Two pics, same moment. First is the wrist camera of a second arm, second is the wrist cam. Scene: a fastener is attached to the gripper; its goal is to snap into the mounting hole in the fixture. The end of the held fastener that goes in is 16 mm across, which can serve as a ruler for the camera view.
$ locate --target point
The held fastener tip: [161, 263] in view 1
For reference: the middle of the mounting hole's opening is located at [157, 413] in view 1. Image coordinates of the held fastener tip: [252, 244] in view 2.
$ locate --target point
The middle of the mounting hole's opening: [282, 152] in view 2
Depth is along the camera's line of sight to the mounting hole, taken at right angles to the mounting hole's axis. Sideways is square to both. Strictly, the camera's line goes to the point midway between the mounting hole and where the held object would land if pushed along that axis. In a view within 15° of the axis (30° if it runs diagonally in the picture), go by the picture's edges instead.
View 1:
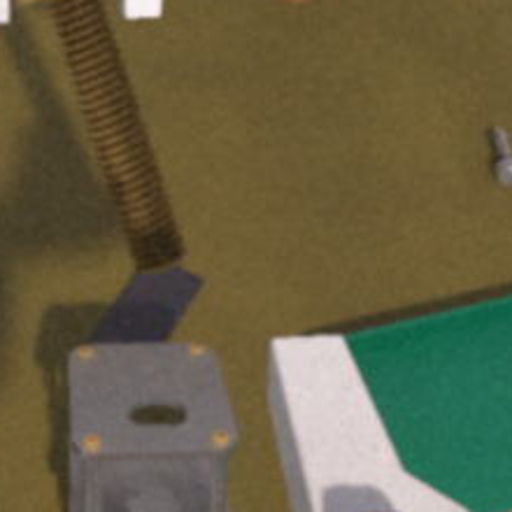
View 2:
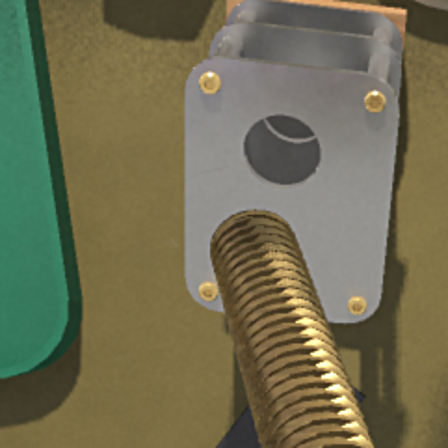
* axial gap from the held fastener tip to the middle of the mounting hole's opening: 46.6 mm
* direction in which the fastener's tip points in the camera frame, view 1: [0.31, 0.93, 0.20]
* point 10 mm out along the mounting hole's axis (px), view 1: [158, 382]
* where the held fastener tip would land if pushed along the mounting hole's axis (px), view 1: [158, 413]
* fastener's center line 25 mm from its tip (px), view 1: [133, 178]
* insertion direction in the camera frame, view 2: [-0.04, -0.50, 0.86]
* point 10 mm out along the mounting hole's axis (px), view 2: [276, 169]

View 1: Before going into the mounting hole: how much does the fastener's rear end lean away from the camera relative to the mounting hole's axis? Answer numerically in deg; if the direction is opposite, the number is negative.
6

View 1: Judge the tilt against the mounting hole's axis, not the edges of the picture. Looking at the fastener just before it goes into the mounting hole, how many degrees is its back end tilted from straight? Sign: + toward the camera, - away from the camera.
-6°
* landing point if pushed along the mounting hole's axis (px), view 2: [281, 153]

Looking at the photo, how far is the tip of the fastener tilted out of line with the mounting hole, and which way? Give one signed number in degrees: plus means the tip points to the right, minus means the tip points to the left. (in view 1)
19°

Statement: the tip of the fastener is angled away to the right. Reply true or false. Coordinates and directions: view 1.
true
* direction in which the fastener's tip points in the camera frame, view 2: [-0.32, -0.62, 0.72]
